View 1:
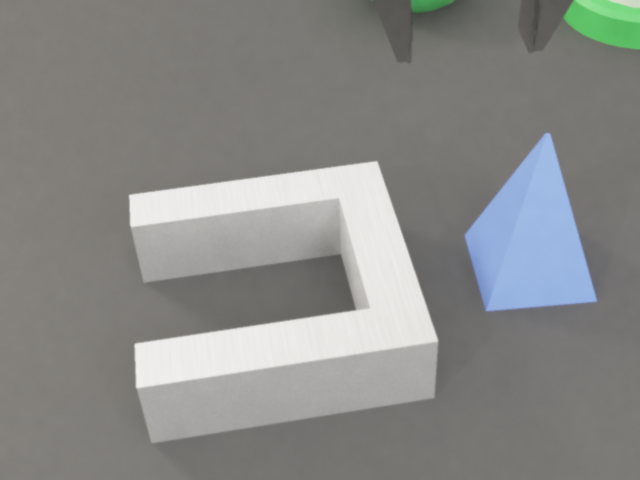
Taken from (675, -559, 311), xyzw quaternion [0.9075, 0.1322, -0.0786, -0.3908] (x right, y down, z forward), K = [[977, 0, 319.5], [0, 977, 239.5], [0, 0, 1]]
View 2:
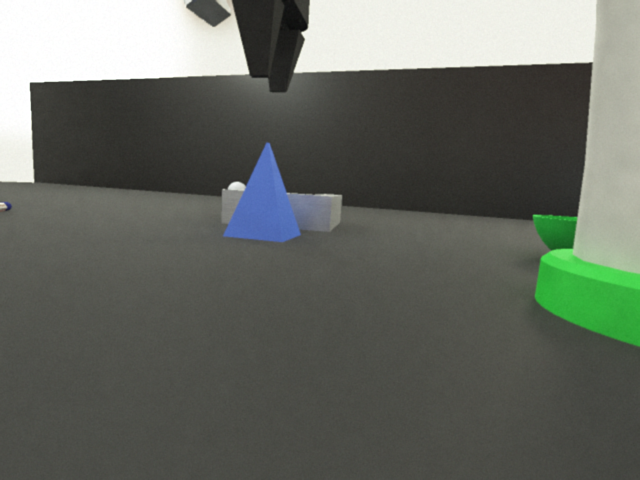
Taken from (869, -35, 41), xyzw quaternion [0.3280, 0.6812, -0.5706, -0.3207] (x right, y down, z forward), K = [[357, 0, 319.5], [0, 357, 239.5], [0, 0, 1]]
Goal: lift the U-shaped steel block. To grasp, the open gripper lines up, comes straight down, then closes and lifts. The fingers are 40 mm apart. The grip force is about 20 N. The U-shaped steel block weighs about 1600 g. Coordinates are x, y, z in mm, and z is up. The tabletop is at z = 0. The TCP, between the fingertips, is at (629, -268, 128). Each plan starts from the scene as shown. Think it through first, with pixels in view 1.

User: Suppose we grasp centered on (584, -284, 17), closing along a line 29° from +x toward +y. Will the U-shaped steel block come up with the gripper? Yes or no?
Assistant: Open fingertips: (289, 287) and (382, 271)
Their height above the table: 17 mm
Way in: a finger hits the U-shaped steel block at (379, 231).
Answer: No

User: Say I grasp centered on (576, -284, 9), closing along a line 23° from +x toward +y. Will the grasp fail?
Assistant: Open fingertips: (273, 293) and (366, 284)
Their height above the table: 9 mm
Way in: a finger hits the U-shaped steel block at (364, 231).
Answer: Yes.

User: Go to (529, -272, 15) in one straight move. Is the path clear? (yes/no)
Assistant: Path of the gripper's tip: (465, 46) to (227, 240)
Height above the table: 128 mm to 15 mm
After 126 mm, a finger hits the U-shaped steel block at (303, 199).
Answer: no
